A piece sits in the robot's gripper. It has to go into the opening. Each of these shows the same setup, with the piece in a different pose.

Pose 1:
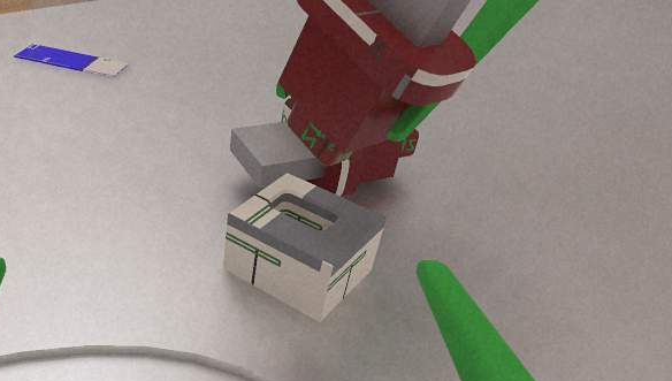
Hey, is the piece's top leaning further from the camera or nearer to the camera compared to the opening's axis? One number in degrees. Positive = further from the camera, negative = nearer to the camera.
-9
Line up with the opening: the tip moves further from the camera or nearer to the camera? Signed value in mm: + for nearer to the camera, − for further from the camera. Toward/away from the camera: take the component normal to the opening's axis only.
6.0
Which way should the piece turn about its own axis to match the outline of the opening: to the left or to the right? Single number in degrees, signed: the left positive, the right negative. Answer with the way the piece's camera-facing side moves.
-14
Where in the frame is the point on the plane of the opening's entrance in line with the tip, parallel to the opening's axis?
(305, 200)

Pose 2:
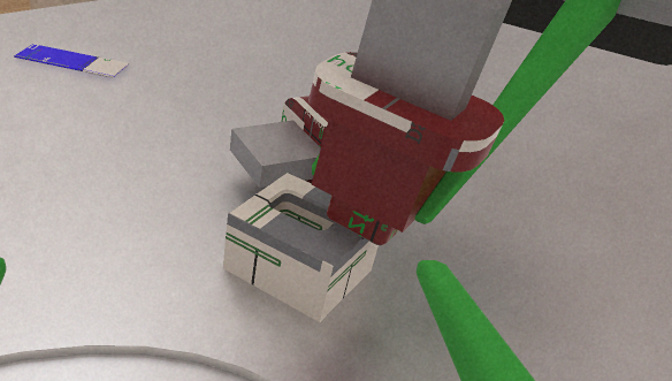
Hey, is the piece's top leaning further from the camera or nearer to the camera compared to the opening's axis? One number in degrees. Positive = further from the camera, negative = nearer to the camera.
-2
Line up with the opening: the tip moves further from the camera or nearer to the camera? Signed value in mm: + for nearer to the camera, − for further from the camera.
-3.8
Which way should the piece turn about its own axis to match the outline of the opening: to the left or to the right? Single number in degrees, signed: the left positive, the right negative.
0
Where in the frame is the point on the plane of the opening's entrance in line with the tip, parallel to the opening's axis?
(360, 226)

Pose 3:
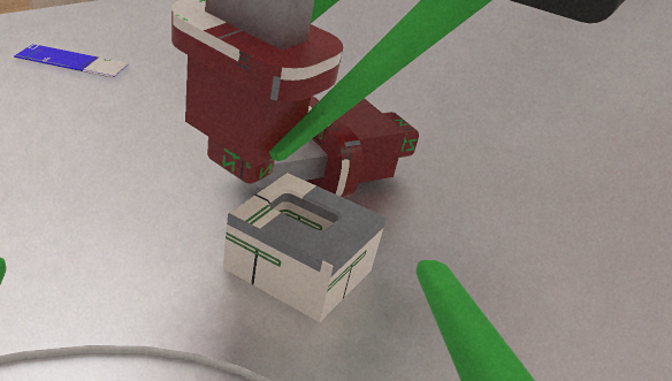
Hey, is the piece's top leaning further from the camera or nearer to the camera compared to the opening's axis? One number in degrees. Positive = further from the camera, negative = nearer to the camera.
-4
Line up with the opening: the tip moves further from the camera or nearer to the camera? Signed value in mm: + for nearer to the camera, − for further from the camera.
4.3
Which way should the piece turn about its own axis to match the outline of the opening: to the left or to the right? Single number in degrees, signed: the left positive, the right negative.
-8
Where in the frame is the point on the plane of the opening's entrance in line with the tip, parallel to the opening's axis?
(236, 193)

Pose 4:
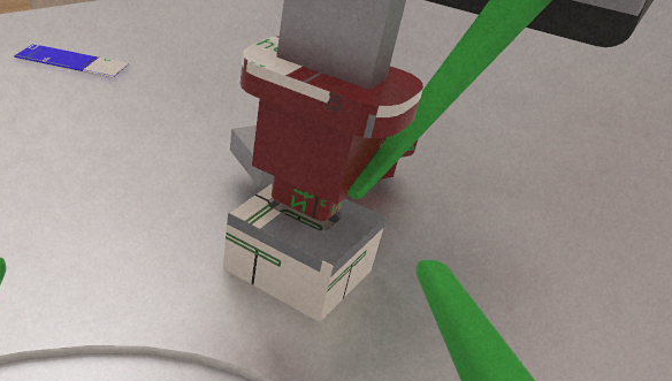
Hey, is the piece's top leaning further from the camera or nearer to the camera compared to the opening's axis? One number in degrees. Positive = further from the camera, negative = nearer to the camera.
0
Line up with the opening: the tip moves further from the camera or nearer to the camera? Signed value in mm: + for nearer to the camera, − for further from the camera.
0.0
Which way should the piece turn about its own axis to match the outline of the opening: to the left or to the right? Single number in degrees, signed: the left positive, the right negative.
0
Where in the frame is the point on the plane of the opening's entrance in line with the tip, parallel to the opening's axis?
(304, 209)

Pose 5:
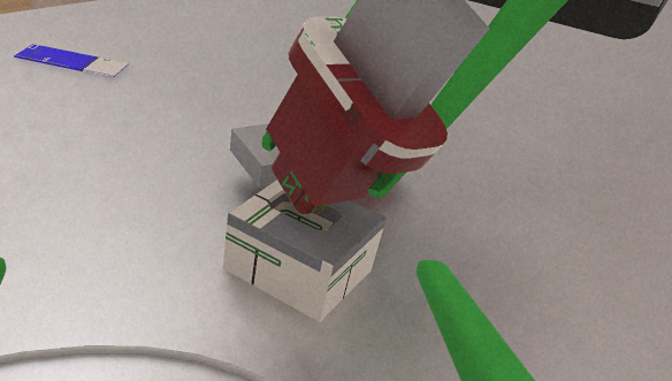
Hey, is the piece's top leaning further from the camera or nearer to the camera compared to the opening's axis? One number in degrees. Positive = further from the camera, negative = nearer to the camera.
-10
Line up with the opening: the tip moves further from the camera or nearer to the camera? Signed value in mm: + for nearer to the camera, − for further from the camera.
1.9
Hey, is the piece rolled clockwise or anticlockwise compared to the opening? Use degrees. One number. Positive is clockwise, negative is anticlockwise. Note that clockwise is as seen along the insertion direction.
21
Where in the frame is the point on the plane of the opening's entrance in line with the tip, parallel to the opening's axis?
(294, 204)

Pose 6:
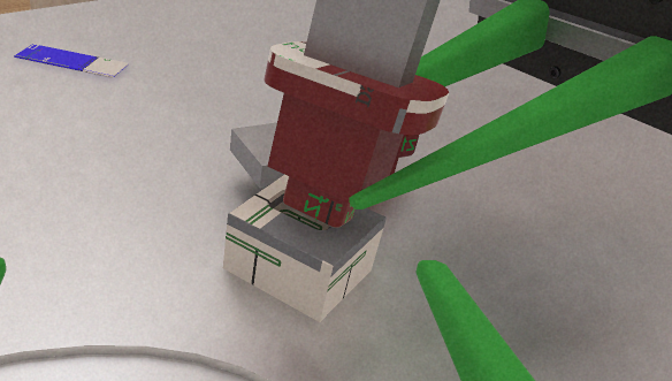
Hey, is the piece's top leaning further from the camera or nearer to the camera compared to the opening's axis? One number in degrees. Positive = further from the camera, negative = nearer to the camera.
8
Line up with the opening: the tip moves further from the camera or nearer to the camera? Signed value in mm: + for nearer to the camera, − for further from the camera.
-4.1
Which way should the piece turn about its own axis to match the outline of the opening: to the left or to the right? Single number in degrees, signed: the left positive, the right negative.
0
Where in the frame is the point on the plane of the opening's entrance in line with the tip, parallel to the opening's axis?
(315, 217)
